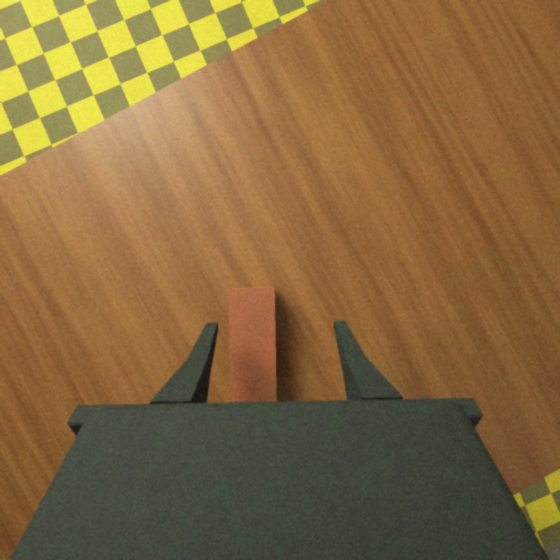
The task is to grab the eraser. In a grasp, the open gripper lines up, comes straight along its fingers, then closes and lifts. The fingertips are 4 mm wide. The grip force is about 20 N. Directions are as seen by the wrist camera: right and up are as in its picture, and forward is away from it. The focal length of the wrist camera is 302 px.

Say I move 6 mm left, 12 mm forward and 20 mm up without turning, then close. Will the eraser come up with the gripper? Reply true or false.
false
